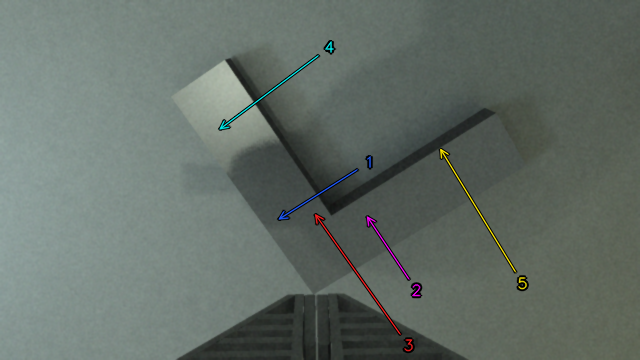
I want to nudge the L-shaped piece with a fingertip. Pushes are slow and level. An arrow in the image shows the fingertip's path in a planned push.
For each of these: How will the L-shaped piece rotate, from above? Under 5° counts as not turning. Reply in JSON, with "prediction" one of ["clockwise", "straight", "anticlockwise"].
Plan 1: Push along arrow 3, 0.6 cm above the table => {"prediction": "clockwise"}
